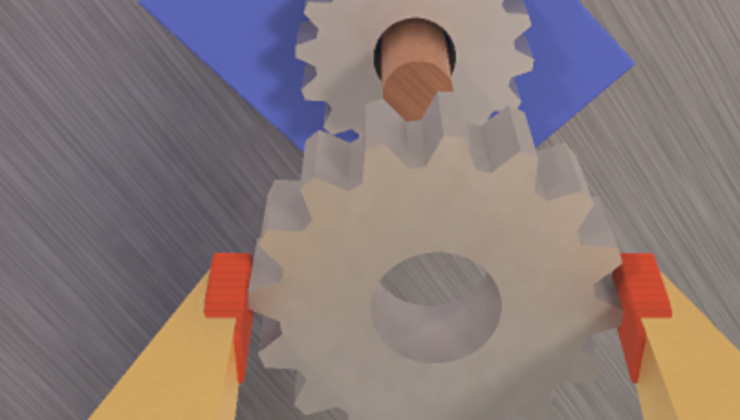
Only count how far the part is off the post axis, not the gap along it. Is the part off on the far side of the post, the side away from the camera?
No
